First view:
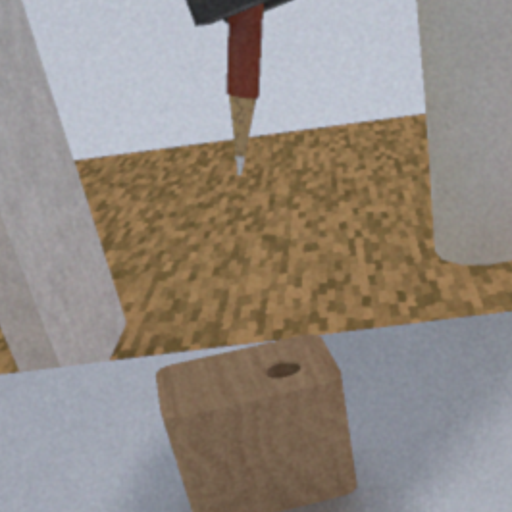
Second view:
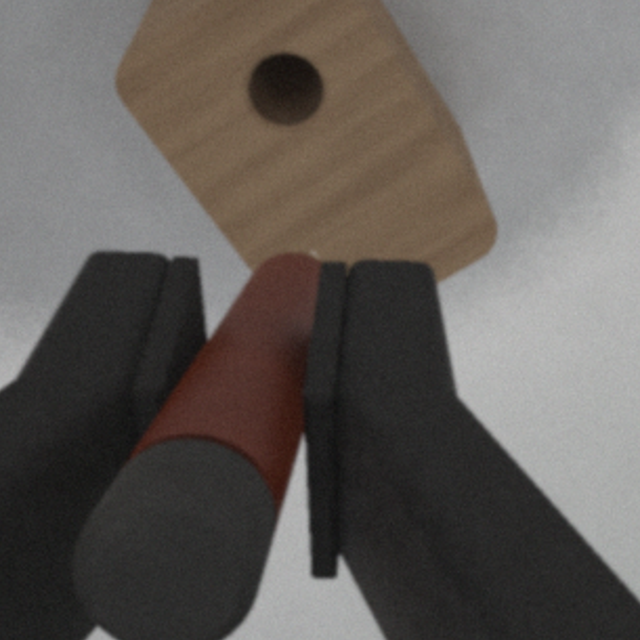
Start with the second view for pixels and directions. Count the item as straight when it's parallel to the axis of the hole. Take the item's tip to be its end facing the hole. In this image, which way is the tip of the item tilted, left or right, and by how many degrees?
Right, 6 degrees

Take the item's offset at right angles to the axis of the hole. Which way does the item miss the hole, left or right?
right

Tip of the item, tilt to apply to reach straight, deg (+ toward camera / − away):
13°
